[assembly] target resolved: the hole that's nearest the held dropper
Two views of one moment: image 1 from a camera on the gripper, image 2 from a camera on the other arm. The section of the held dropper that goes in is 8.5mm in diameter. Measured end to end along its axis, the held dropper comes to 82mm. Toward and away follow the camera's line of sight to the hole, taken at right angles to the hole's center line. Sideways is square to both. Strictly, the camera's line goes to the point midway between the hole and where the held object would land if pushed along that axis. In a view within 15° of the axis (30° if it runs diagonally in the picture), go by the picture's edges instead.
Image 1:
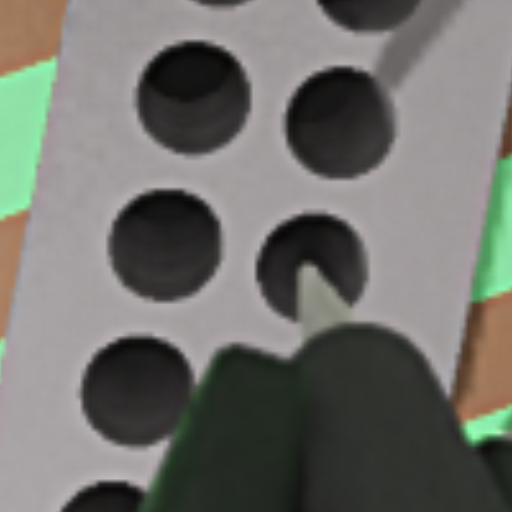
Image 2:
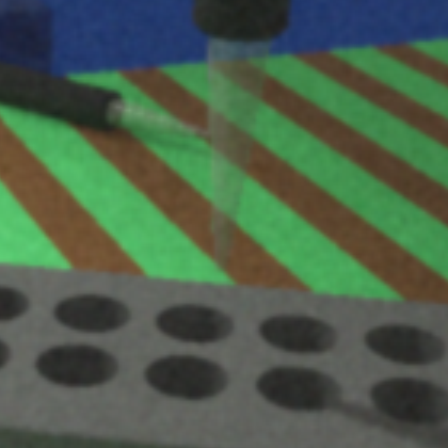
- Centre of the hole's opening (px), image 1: (313, 268)
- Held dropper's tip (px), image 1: (307, 273)
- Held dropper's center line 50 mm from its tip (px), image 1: (384, 483)
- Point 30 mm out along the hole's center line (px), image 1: (348, 360)
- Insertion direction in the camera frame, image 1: [-0.12, -0.06, 0.99]
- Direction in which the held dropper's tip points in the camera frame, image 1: [-0.12, -0.06, 0.99]
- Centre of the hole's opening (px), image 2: (187, 376)
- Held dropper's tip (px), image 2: (220, 269)
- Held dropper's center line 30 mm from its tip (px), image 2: (236, 65)
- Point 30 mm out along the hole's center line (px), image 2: (200, 184)
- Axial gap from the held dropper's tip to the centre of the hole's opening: 16.1 mm
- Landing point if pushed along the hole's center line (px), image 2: (213, 368)
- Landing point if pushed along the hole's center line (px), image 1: (292, 232)
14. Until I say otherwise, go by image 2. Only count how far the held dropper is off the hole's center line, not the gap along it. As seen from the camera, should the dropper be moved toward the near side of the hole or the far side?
near
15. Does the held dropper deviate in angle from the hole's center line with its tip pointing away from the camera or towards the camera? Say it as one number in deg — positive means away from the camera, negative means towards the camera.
0.0
